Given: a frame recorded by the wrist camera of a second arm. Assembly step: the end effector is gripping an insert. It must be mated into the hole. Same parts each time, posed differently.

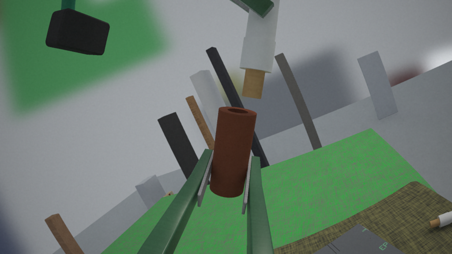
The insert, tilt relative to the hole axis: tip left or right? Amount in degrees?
left, 1°
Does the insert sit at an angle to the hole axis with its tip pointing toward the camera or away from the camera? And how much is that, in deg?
toward, 5°
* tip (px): (251, 97)

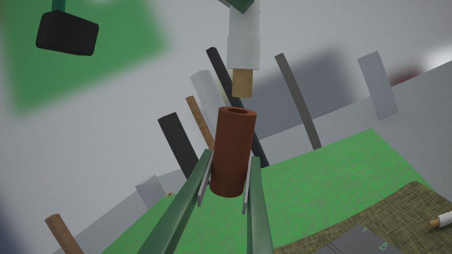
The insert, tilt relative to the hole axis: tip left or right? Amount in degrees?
right, 6°
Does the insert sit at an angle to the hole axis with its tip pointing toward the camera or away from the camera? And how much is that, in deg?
toward, 2°
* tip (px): (241, 96)

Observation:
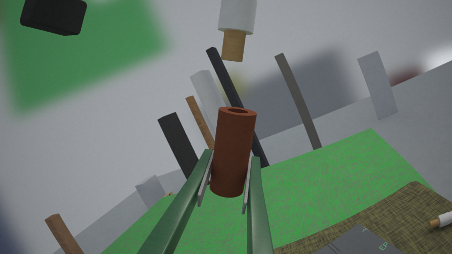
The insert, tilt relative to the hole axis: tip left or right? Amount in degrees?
0°
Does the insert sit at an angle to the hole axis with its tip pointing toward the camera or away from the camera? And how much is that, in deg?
0°
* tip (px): (231, 60)

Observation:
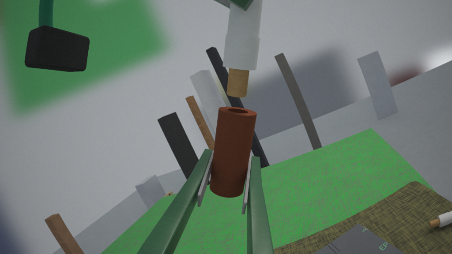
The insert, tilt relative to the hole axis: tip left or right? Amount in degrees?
right, 1°
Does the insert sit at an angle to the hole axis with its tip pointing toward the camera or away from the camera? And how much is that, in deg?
away, 6°
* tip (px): (236, 94)

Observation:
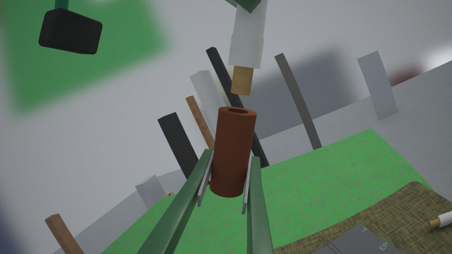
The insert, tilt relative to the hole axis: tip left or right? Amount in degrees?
0°
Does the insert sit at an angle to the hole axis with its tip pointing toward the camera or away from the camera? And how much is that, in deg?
0°
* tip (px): (240, 93)

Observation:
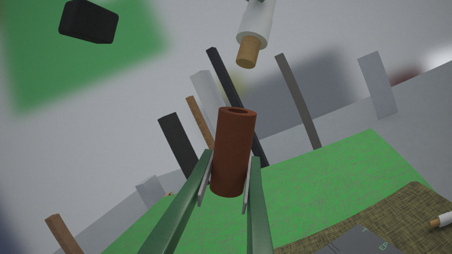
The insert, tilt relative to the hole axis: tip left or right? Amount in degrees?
left, 7°
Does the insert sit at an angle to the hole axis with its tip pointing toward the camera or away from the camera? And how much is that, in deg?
toward, 27°
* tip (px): (245, 63)

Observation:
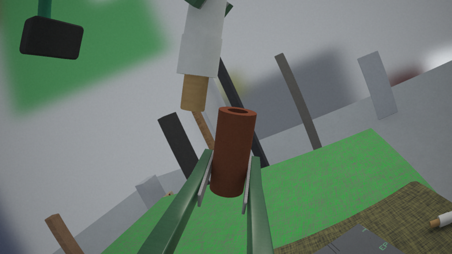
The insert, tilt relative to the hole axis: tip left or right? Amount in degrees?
left, 1°
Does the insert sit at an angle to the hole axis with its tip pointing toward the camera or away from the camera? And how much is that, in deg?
toward, 4°
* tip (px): (192, 109)

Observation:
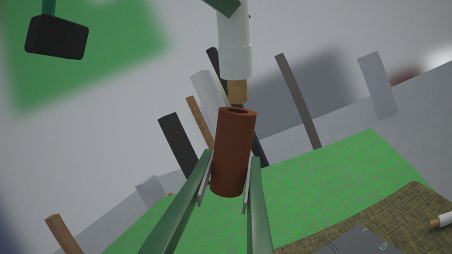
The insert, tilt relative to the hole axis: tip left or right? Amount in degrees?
right, 10°
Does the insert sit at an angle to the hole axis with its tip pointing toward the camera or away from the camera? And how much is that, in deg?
away, 14°
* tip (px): (237, 100)
